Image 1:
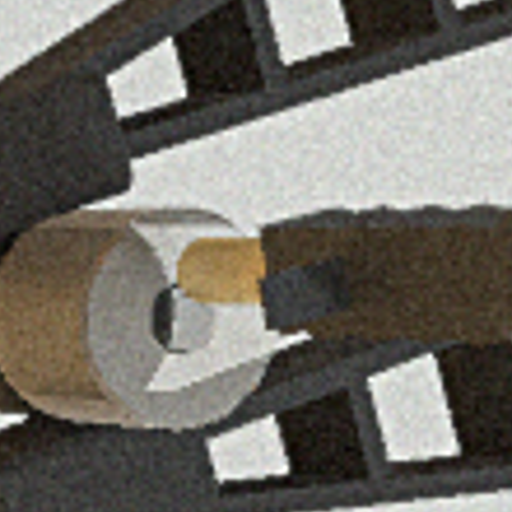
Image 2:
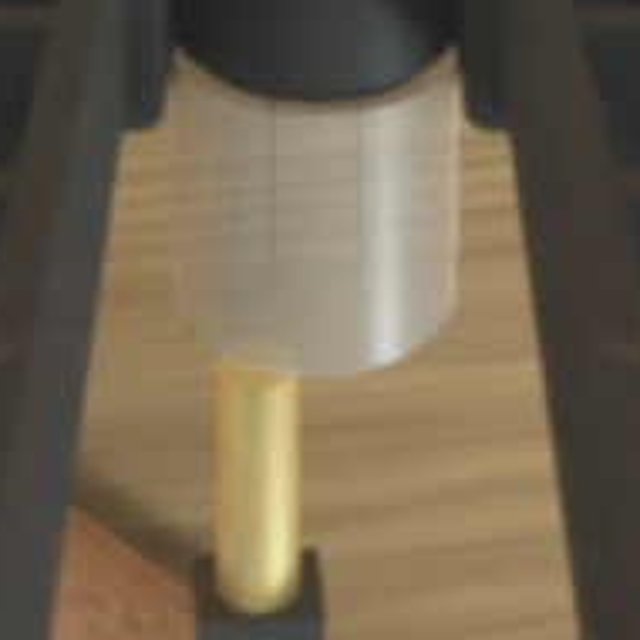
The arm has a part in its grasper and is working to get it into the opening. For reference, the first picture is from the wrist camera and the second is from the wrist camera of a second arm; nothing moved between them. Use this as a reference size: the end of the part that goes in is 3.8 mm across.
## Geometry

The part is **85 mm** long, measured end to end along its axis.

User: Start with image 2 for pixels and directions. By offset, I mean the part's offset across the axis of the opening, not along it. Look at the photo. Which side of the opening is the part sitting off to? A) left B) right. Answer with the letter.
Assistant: A

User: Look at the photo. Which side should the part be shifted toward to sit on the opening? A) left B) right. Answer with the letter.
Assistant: B
